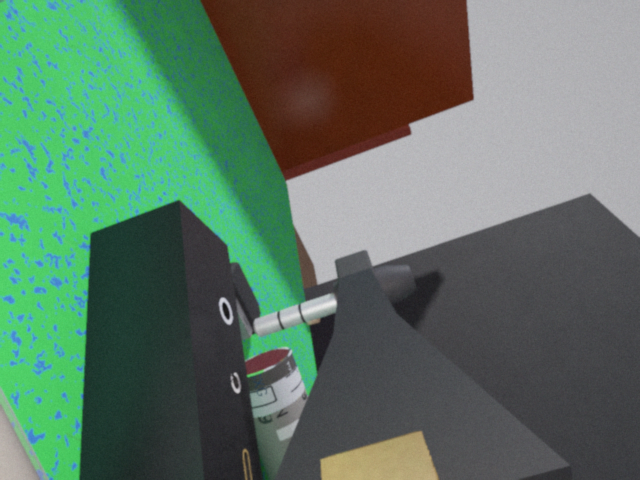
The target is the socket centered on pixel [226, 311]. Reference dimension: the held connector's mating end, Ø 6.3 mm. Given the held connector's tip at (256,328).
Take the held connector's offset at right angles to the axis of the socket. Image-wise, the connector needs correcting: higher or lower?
Higher
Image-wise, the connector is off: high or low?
Low
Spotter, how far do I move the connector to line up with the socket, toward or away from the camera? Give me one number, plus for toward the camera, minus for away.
-1.6 mm
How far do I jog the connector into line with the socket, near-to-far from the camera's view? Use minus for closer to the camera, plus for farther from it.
+1.6 mm
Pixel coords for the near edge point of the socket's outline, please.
(222,311)
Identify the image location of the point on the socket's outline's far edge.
(229,310)
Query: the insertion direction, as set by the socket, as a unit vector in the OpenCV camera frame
[-0.94, 0.33, 0.11]
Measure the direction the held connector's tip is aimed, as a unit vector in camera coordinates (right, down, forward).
[-0.94, 0.33, 0.12]
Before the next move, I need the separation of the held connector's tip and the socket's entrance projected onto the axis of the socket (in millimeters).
9.0
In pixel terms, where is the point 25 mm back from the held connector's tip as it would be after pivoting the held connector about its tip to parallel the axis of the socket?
(325,306)
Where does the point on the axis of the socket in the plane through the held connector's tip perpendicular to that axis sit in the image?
(249,303)
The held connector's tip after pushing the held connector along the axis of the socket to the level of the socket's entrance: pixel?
(231,336)
